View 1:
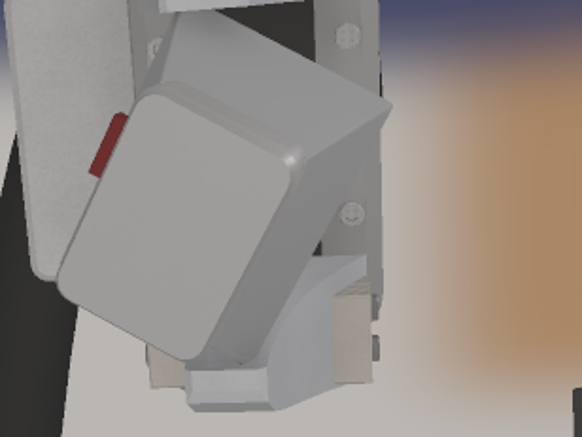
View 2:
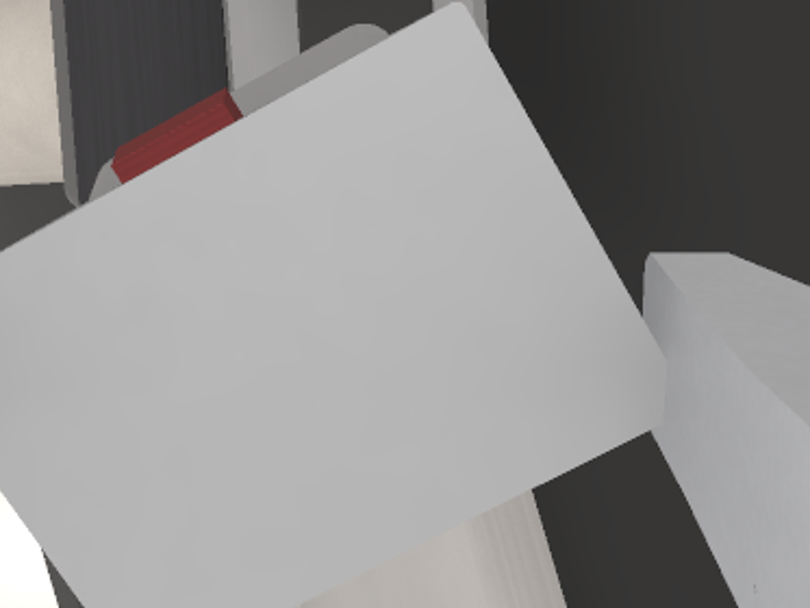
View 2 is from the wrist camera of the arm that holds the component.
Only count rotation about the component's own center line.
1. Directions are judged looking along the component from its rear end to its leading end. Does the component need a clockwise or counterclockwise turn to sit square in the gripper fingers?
clockwise
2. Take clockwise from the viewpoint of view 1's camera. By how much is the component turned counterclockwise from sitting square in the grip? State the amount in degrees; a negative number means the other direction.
-30.2
